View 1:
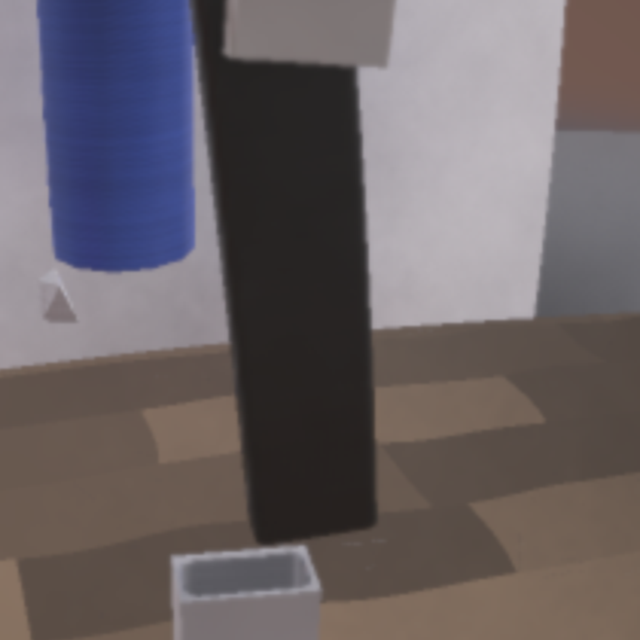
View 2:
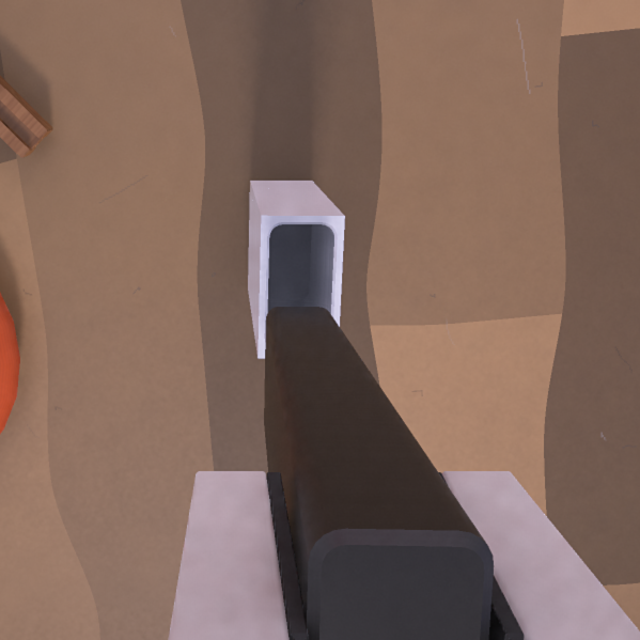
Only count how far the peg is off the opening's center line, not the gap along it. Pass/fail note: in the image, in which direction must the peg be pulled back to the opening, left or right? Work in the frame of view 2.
Right
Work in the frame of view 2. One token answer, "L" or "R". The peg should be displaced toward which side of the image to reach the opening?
R
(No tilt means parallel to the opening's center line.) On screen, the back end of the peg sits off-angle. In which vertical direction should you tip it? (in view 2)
Down
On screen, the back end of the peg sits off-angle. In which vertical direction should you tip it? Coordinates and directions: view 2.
Down
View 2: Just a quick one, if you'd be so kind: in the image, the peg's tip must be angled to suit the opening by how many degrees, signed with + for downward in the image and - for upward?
-6°
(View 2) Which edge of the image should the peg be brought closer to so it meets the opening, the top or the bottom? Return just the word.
top
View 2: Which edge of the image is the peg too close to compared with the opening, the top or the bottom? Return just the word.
bottom
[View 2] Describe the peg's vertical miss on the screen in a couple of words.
Too far down
